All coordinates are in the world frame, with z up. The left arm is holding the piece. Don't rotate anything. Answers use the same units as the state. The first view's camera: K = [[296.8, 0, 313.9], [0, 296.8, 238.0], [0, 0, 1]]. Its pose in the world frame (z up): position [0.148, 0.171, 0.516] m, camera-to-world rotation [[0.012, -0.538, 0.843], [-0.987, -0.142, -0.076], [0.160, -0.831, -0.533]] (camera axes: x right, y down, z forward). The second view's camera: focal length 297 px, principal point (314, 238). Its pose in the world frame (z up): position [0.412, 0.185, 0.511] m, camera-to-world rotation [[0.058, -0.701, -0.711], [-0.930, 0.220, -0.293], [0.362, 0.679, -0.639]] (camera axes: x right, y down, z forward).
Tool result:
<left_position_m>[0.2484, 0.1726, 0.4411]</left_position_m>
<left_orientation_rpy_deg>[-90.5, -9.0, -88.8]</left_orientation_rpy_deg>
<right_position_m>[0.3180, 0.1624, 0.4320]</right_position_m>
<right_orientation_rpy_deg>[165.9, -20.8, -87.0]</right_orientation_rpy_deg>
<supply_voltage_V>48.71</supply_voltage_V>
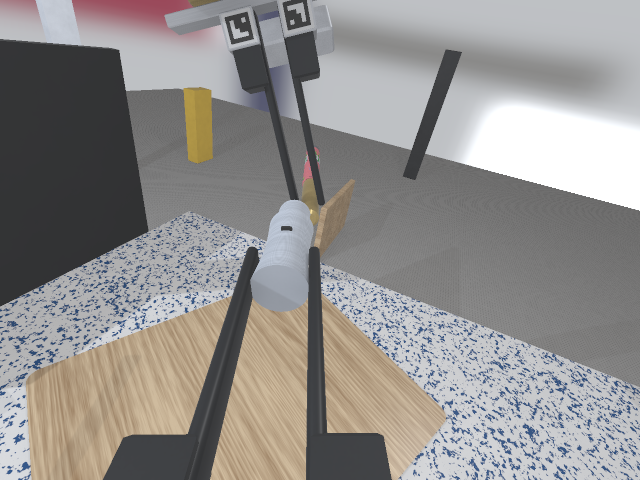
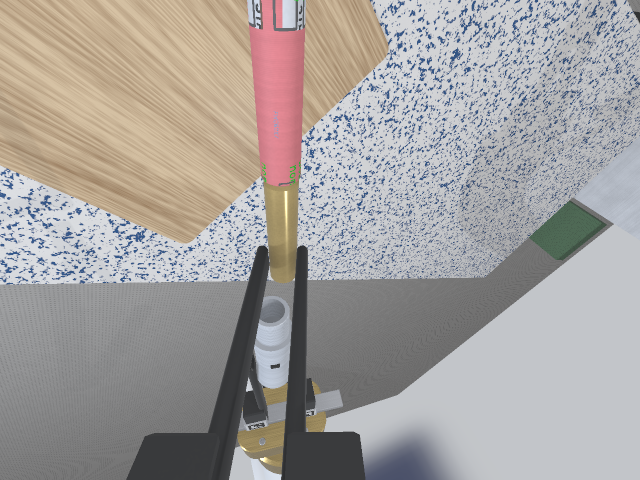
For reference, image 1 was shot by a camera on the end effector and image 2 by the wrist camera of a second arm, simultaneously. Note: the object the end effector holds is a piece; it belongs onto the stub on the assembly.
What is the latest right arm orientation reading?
[165.9, -20.8, -87.0]
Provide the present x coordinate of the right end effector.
0.3180 m
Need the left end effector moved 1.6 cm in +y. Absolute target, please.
[0.2484, 0.1886, 0.4411]
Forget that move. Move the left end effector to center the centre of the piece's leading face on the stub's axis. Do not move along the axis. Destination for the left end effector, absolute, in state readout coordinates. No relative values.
[0.2484, 0.1638, 0.4323]
